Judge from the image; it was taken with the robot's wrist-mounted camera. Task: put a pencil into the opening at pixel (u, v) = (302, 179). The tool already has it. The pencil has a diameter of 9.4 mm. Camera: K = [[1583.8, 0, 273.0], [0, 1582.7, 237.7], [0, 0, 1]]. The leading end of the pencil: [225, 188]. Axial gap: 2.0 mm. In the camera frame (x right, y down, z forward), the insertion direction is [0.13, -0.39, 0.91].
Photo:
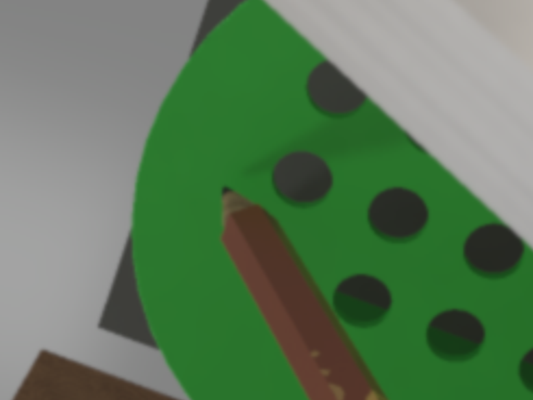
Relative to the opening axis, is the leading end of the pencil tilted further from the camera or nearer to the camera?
nearer
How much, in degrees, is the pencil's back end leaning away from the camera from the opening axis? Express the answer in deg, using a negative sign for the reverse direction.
+2
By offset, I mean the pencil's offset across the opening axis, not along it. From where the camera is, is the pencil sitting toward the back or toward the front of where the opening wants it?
back
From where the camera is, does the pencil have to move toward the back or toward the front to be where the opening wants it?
front
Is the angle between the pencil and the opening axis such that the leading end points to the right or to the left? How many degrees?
left, 28 degrees
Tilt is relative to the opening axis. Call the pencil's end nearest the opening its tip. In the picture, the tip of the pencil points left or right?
left
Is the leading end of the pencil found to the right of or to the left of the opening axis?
left
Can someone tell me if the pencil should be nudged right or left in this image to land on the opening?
It should be nudged right.
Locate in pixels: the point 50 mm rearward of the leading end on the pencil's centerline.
[333, 374]
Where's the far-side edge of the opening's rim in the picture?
[292, 206]
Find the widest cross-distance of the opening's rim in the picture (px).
61 px
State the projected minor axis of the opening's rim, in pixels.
56 px
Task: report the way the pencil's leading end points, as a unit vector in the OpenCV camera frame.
[-0.32, -0.53, 0.78]
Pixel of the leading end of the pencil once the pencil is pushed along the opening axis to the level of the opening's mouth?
[227, 184]
